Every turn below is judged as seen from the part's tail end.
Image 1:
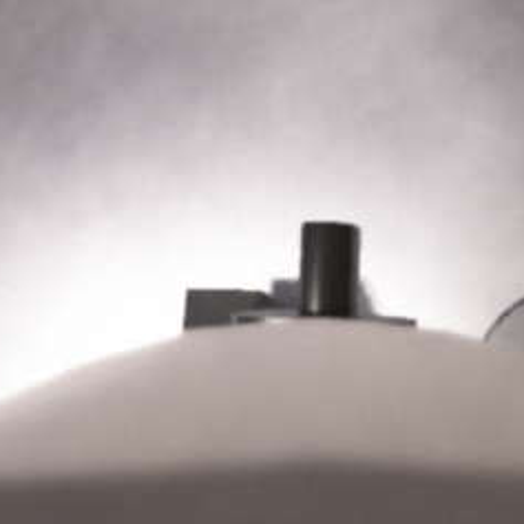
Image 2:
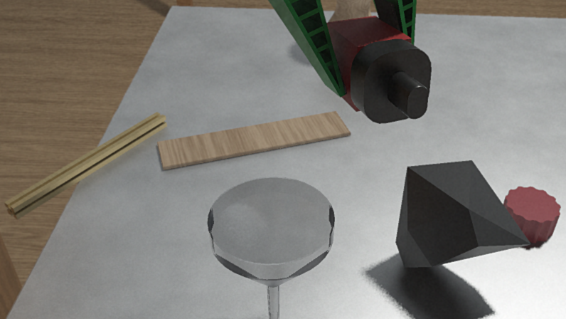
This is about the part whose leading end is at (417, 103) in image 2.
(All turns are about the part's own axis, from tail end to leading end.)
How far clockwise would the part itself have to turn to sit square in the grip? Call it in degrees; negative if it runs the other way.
17
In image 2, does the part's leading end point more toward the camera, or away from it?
Toward
